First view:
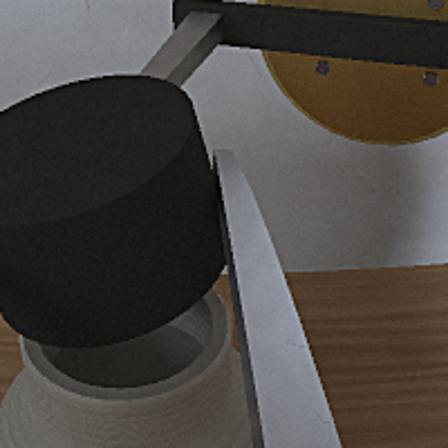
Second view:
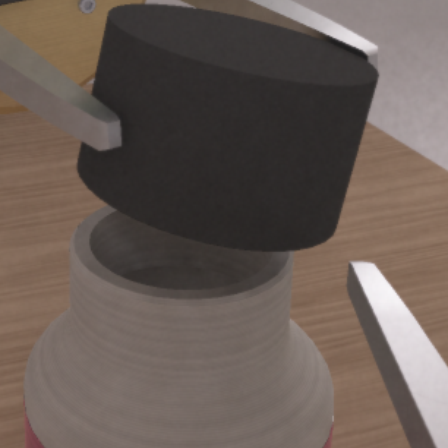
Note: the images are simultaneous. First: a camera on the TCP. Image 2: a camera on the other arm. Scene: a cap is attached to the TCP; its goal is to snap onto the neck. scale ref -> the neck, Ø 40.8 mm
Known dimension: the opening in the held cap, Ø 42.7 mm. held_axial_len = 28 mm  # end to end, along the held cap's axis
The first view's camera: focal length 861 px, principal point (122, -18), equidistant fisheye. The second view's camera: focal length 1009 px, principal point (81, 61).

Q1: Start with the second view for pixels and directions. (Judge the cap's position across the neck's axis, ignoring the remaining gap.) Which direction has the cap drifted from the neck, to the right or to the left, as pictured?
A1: It has drifted to the right.

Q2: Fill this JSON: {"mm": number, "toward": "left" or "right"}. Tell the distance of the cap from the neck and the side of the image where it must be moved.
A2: {"mm": 4.1, "toward": "left"}

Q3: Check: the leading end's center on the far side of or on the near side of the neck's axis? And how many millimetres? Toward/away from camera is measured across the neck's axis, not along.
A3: 3.5 mm to the near side

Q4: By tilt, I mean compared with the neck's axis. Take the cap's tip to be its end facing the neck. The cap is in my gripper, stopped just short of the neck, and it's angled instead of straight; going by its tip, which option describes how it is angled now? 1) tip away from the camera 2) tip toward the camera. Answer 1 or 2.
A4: 2

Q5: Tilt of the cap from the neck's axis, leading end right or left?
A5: left

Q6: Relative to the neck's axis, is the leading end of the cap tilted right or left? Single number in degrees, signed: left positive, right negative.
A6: 11

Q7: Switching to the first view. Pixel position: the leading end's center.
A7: (111, 261)

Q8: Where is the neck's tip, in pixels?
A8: (124, 324)

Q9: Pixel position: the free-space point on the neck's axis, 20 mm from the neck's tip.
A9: (116, 245)

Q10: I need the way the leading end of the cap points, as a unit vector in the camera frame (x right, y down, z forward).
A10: [0.28, 0.90, 0.33]

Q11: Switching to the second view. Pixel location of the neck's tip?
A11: (180, 241)

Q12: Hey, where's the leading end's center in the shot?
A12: (205, 191)

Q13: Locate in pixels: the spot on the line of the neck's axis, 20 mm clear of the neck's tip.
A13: (183, 140)

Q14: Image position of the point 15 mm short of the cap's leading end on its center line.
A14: (224, 111)

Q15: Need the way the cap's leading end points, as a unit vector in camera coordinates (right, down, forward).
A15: [-0.19, 0.95, 0.25]

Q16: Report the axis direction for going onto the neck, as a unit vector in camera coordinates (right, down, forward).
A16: [0.01, 0.95, 0.32]

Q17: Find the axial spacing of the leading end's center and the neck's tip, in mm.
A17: 12.0

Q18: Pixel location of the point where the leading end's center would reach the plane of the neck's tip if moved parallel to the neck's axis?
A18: (202, 251)

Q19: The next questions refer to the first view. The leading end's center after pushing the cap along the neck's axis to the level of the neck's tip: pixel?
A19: (116, 307)
